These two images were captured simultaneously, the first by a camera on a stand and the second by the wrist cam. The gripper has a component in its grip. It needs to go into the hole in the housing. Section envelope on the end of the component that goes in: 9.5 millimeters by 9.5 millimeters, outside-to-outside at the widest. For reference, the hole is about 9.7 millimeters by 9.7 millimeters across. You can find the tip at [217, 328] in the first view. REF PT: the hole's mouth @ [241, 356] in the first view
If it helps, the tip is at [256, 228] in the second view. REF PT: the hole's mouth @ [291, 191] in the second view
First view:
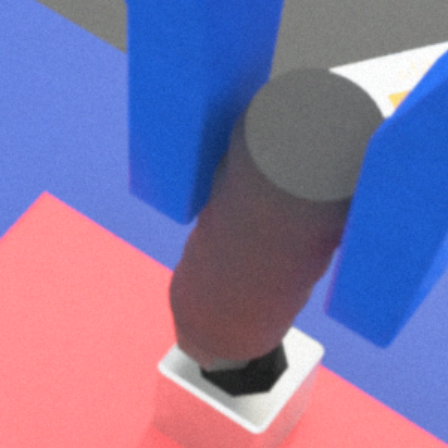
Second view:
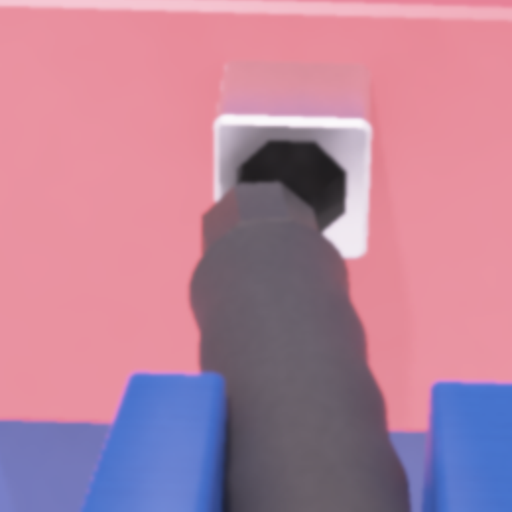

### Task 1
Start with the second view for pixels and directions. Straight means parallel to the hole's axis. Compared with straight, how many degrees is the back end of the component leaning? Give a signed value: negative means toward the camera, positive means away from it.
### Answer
+5.2°
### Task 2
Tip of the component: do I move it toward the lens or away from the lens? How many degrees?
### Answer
Away from the lens, 5.2°
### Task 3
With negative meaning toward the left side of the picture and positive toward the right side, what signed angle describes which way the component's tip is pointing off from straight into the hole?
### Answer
-10.2°
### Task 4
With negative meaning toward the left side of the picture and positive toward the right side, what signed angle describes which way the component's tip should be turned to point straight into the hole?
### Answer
+10.2°
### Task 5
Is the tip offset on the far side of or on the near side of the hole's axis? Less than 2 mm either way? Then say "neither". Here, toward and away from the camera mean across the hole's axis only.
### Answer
neither
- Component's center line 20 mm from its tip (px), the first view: [254, 256]
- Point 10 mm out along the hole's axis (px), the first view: [252, 307]
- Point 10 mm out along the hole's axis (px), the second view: [287, 245]
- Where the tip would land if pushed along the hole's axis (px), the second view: [258, 203]
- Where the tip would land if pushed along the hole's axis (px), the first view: [213, 350]
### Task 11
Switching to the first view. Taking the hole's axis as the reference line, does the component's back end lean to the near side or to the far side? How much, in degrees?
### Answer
9.5 degrees to the near side
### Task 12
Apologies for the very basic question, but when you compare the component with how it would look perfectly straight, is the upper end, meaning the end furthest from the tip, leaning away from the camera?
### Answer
No
